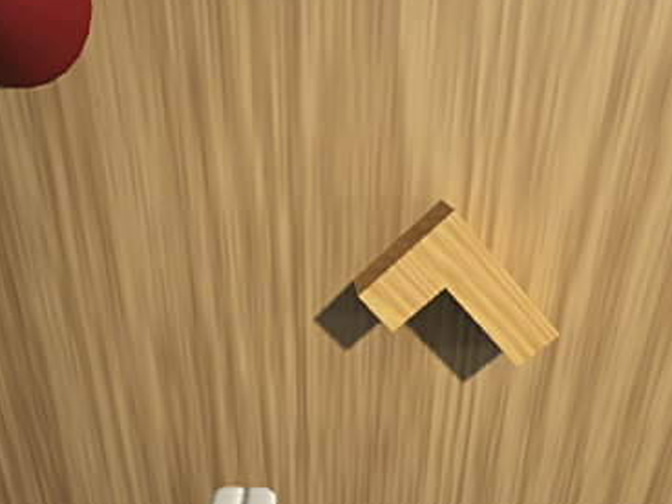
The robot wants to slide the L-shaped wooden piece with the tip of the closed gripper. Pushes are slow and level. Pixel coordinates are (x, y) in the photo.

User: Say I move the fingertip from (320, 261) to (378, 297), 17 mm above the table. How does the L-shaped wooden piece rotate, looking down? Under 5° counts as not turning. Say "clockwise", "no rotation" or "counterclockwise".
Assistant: counterclockwise
